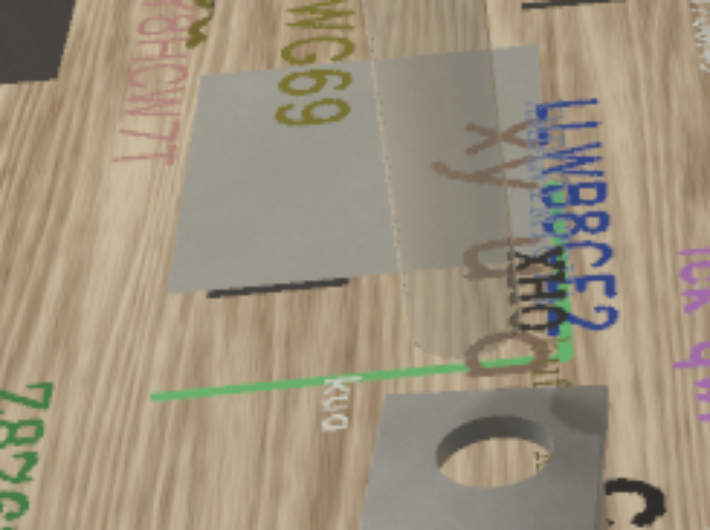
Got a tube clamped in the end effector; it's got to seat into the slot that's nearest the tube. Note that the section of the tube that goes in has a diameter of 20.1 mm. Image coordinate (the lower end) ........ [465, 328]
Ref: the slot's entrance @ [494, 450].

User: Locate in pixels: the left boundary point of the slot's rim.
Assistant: [435, 458]

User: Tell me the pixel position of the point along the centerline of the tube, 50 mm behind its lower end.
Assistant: [434, 83]

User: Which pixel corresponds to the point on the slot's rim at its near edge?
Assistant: [498, 486]

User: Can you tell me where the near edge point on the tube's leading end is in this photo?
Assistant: [468, 357]

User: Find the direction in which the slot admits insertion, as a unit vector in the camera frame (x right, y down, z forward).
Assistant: [0.05, 0.87, 0.48]

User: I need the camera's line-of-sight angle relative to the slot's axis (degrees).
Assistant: 53°

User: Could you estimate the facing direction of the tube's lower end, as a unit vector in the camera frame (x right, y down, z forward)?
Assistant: [0.06, 0.87, 0.48]

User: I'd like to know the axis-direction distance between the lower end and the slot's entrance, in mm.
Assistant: 17.8 mm

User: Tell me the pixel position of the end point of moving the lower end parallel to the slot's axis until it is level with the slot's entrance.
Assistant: [475, 409]

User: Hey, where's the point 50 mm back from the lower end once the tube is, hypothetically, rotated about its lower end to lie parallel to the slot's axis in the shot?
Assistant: [435, 83]

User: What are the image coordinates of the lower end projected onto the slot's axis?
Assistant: [484, 368]

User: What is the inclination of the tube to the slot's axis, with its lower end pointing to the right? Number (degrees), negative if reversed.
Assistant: 0

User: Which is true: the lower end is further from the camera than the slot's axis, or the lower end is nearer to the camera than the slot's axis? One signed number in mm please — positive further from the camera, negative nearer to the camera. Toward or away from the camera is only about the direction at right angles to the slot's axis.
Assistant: +12.9

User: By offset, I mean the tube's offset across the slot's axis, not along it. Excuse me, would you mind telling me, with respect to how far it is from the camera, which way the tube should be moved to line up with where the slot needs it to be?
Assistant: Nearer the camera

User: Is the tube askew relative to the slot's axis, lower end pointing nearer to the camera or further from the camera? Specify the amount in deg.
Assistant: 0°
